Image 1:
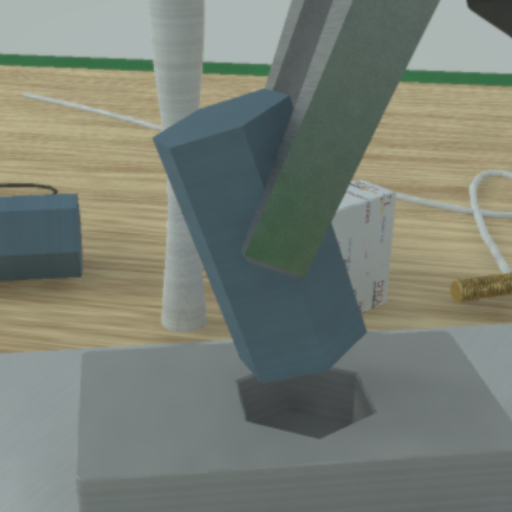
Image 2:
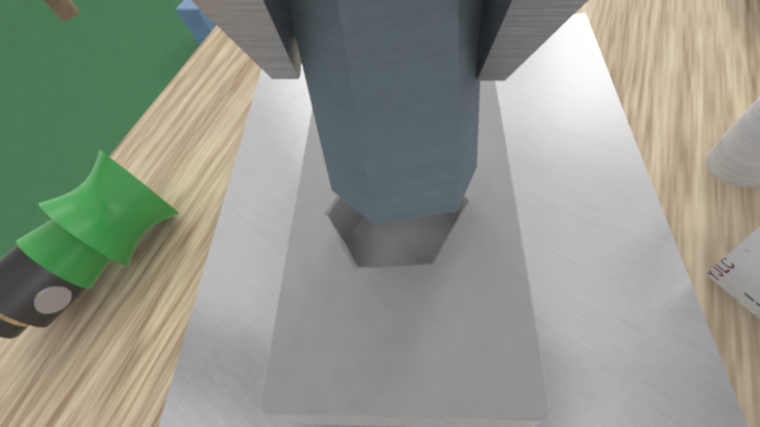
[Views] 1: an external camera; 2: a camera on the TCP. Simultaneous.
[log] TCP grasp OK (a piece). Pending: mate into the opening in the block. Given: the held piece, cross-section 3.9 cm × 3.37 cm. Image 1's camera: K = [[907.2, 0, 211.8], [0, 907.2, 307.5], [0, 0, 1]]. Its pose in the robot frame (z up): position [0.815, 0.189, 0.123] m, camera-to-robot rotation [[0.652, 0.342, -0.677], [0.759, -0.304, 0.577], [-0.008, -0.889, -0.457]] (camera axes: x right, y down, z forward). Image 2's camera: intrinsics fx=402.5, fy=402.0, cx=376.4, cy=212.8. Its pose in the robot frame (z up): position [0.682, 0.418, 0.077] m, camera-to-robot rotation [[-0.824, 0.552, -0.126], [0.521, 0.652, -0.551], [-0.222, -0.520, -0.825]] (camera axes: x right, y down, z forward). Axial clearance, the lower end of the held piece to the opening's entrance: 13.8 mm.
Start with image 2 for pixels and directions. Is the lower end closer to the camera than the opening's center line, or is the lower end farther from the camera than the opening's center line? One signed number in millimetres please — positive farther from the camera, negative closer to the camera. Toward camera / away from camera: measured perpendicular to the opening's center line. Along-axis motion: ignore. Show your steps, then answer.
Image 2: lower end at [404, 178], opening at [393, 208]
Image 1: lower end at [302, 345], opening at [304, 395]
Let g be the gap along the axis, d the offset away from image 2's camera, and s the offset to the right in image 2
s ≈ 5.3 mm
In image 2 it looks 6.5 mm out along the axis: 0.56 g + 0.83 d - 0.03 s = 6.5
In image 1 it looks 14.5 mm out along the axis: 0.84 g - 0.25 d + 0.48 s = 14.5
Solving: g = 13.8 mm, d = -1.3 mm
So: -1.3
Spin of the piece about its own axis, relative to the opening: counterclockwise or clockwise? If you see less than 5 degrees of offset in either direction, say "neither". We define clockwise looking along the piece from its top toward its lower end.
counterclockwise
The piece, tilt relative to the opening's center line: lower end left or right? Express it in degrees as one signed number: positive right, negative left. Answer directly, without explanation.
-9
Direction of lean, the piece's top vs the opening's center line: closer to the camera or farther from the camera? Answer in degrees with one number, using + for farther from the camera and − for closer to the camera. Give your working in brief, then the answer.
If it were straight, the piece would be seen about 38° from end-on
It's seen about 56° from end-on
Its top leans 56 - 38 = 18° farther from the camera, so its lower end points closer to the camera
So: 18
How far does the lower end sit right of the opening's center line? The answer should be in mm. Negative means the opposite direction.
5.3
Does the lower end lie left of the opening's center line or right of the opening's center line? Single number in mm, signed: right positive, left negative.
5.3
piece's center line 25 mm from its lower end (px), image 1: [274, 270]
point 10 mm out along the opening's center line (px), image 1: [305, 366]
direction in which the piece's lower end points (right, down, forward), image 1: [0.34, 0.85, 0.39]
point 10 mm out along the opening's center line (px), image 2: [387, 188]
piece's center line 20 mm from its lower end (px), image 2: [397, 107]
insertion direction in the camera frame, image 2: [0.22, 0.52, 0.82]
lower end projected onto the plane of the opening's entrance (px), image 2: [412, 206]
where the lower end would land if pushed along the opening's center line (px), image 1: [300, 386]
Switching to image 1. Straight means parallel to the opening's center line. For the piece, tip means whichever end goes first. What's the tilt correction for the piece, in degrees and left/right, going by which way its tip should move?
20° left
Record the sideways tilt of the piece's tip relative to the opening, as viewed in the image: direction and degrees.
Right, 20°
